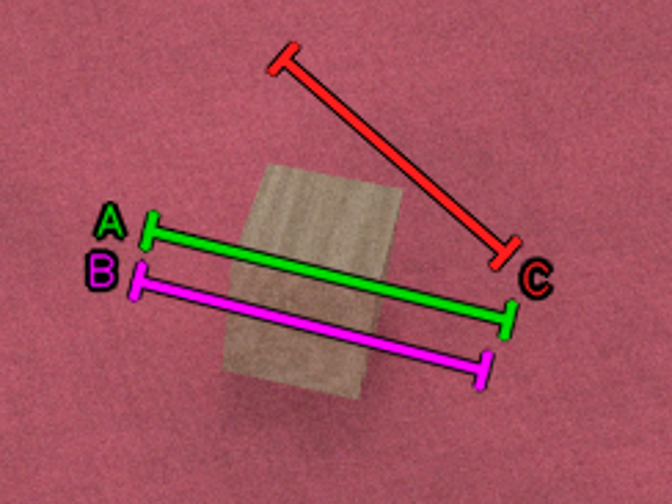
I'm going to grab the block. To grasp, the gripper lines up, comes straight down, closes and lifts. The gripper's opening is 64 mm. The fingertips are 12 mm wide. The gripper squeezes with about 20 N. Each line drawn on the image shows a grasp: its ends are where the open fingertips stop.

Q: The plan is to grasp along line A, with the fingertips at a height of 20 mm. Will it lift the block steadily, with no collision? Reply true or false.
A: true
